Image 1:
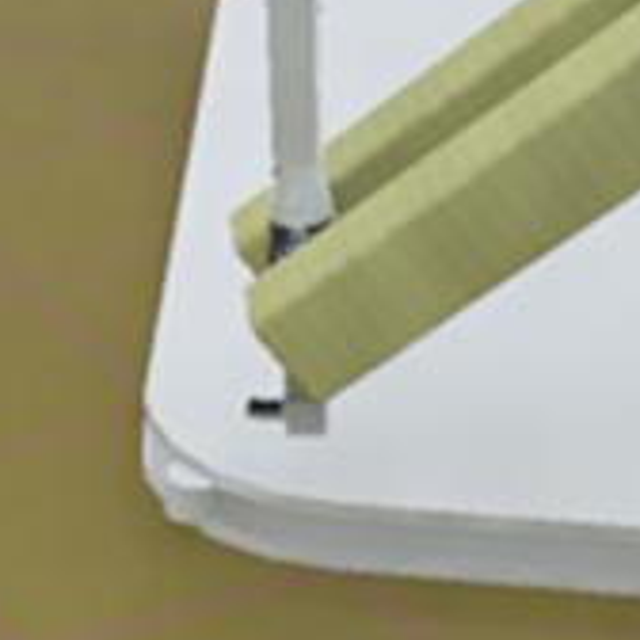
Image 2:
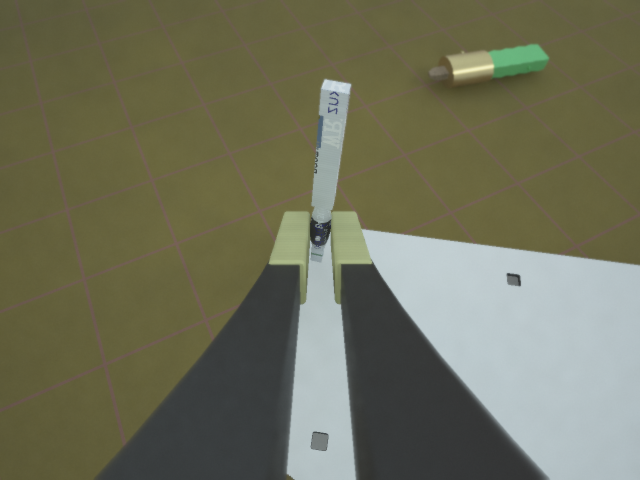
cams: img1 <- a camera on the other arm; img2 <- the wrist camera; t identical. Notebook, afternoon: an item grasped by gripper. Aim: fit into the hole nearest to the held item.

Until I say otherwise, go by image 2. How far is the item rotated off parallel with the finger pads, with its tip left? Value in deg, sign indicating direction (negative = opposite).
+4.2
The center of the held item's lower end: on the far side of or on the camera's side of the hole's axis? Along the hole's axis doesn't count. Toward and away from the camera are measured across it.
Camera's side
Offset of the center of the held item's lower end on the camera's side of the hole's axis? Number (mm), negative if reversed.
+3
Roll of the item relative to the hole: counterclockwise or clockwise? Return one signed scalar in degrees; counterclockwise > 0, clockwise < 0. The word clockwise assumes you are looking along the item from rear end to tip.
-3.8
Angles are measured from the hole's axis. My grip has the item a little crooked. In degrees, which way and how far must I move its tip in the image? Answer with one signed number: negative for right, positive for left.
-2.5°
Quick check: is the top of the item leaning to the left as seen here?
No.
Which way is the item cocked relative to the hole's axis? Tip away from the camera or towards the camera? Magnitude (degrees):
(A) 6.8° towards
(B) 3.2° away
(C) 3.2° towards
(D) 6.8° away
A
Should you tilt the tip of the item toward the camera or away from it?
away
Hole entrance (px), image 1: [269, 409]
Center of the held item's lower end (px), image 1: [307, 427]
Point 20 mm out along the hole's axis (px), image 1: [289, 208]
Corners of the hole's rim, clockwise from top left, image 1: [248, 397], [292, 400], [291, 421], [246, 418]
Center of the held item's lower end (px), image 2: [317, 257]
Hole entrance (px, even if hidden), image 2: [344, 256]
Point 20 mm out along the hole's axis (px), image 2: [348, 222]
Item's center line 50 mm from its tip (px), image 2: [331, 128]
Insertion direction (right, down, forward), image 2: [-0.01, 0.52, 0.85]
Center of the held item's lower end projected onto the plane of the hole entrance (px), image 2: [316, 262]
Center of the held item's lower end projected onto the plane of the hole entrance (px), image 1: [304, 458]
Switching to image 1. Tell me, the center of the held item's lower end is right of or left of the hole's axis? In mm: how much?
Right, 3 mm
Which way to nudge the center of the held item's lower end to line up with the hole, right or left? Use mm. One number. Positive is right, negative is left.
-3
